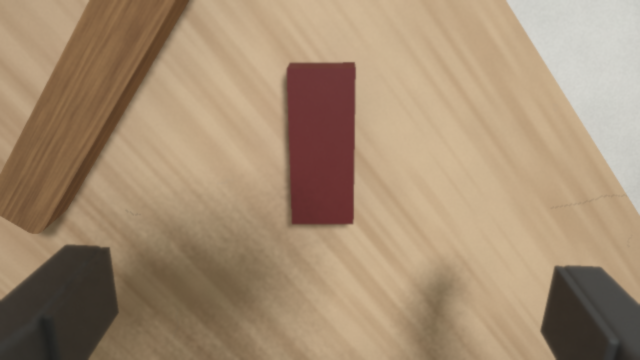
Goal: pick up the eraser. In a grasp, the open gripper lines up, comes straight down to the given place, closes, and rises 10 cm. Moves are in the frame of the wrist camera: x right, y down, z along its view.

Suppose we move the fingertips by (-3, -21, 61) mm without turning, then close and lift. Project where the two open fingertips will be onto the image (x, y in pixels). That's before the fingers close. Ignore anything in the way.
(180, 178) and (455, 188)

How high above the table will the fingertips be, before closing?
6 mm

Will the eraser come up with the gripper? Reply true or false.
true

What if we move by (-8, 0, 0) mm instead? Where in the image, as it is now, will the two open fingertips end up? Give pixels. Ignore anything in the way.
(74, 280) and (504, 298)

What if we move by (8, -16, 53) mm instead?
(208, 194) and (497, 205)
